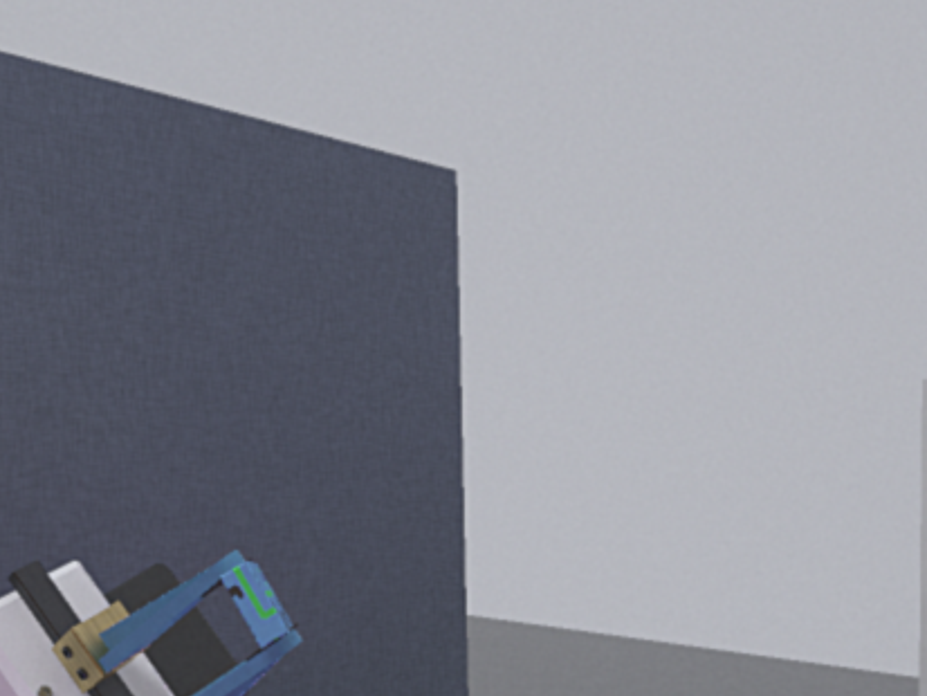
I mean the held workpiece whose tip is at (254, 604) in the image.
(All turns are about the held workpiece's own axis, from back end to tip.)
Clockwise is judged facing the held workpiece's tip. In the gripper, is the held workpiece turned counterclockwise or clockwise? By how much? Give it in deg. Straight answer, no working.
clockwise, 6 degrees
